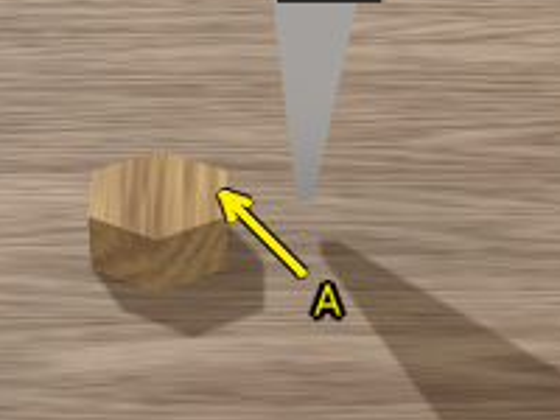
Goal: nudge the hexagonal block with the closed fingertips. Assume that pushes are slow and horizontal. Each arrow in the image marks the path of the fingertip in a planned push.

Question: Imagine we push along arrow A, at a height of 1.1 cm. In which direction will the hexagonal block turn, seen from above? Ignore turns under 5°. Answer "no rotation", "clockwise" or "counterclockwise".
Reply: counterclockwise
